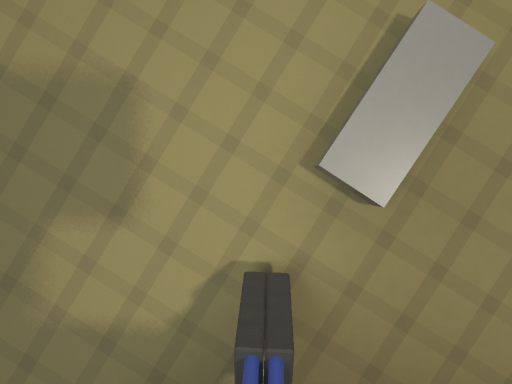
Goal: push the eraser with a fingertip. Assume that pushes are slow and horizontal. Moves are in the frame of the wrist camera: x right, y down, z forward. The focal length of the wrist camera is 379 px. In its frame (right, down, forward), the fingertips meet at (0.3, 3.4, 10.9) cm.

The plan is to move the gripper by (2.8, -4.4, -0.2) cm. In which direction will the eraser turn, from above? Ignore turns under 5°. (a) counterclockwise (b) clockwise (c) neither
c
